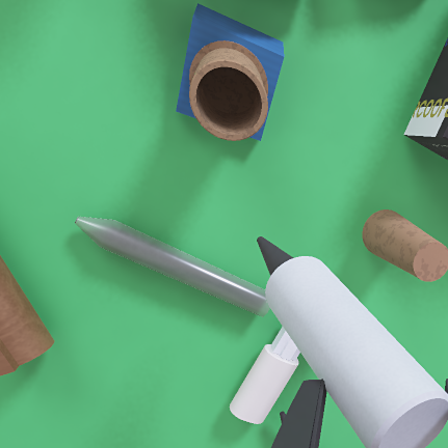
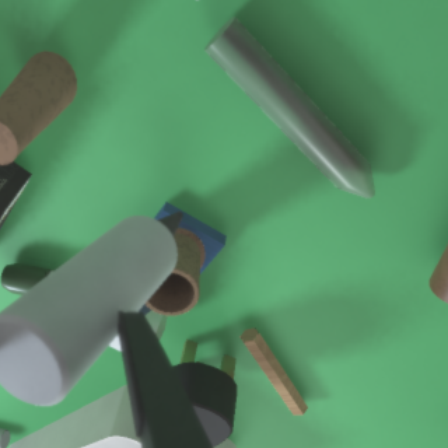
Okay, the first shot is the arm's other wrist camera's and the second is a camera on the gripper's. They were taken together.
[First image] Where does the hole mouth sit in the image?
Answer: x=229, y=102
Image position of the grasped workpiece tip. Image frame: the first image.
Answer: x=260, y=239
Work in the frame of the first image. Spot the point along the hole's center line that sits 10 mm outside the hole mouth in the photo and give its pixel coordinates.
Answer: x=229, y=109
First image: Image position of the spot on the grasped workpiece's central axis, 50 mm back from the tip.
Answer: x=331, y=328
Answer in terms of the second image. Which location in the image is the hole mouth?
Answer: x=169, y=293
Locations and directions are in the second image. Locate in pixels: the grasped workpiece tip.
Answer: x=179, y=215
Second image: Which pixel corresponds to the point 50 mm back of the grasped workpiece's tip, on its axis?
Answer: x=108, y=281
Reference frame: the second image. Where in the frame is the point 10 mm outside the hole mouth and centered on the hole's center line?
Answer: x=167, y=308
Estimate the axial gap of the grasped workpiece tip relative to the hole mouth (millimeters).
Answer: 13.6 mm
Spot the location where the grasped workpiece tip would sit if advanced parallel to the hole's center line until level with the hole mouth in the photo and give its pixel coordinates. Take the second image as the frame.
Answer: x=181, y=198
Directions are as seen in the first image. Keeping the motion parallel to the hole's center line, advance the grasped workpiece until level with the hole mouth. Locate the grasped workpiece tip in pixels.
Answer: x=258, y=222
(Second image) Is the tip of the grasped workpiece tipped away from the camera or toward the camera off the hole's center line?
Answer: Away
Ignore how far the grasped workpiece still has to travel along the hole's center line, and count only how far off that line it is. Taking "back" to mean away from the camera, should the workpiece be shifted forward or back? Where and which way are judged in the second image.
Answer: back
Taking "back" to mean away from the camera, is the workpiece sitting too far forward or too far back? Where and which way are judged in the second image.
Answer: too far forward
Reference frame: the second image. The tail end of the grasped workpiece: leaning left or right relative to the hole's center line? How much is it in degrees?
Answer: Left, 17°
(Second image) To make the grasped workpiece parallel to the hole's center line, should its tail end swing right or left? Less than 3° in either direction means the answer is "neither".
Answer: Right
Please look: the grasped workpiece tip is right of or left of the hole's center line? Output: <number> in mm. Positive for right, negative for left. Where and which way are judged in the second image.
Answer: 0.4
